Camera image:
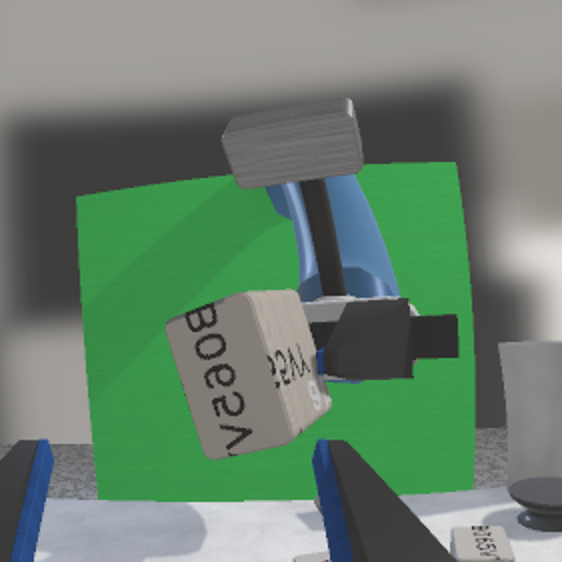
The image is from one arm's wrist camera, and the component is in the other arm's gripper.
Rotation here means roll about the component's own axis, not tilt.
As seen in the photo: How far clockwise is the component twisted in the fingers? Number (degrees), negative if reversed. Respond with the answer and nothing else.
-14
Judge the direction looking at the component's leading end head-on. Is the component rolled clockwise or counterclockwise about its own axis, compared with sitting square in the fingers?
Counterclockwise
